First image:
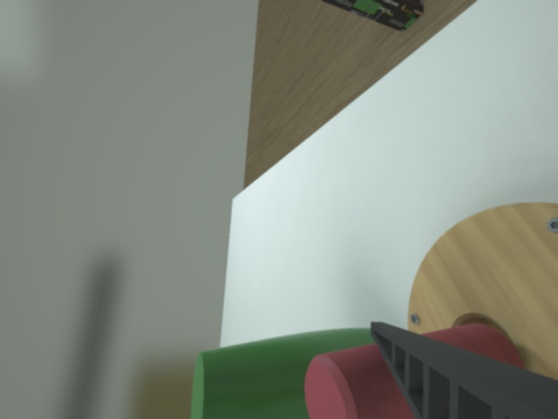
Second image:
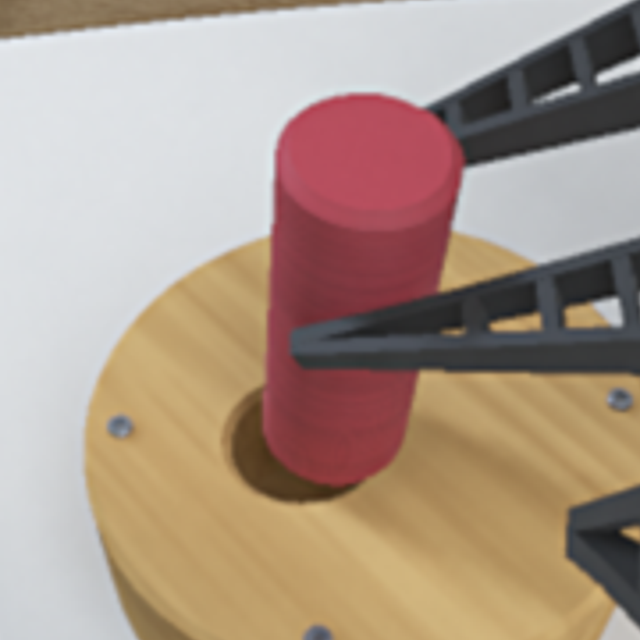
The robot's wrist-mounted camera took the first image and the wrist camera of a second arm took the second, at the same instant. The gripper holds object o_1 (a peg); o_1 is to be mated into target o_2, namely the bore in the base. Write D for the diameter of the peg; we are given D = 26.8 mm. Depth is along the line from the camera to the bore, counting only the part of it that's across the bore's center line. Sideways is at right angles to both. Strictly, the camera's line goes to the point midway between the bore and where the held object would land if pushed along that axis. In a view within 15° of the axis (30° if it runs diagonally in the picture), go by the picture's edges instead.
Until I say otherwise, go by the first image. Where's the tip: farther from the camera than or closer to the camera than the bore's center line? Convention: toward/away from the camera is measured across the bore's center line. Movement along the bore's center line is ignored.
Closer

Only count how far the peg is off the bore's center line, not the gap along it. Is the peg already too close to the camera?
Yes

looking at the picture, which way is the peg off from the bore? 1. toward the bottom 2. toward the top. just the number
1

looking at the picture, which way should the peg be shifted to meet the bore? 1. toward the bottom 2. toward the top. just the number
2

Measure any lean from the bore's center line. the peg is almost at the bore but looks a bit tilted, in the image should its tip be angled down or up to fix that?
its tip should be angled down.

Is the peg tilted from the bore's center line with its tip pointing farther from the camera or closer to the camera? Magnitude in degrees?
1° farther
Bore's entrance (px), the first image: [480, 352]
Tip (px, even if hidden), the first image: [488, 359]
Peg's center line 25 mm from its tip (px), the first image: [443, 372]
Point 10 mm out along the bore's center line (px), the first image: [462, 353]
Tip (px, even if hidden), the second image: [334, 426]
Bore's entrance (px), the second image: [301, 438]
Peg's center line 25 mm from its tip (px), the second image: [344, 351]
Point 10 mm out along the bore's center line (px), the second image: [300, 406]
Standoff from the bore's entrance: 3.8 mm
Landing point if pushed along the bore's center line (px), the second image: [334, 438]
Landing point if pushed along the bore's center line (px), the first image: [495, 358]

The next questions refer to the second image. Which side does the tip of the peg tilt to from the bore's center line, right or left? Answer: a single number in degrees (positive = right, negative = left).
-4
